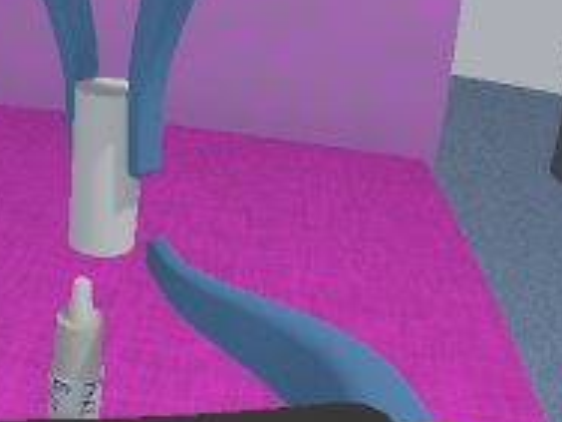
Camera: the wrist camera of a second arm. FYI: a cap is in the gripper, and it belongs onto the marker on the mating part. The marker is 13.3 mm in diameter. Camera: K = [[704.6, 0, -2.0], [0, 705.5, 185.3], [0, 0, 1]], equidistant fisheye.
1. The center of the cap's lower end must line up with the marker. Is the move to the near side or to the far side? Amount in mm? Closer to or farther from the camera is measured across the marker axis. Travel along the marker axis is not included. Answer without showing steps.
near side, 8.2 mm
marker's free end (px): (82, 281)
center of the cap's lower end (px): (101, 241)
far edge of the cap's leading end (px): (102, 227)
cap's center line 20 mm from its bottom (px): (106, 169)
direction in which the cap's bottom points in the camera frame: [0.00, 0.92, 0.39]
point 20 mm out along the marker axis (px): (86, 209)
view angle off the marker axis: 59°
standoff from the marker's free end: 7.2 mm
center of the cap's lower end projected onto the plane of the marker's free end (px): (99, 266)
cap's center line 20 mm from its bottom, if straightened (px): (106, 169)
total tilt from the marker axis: 0°
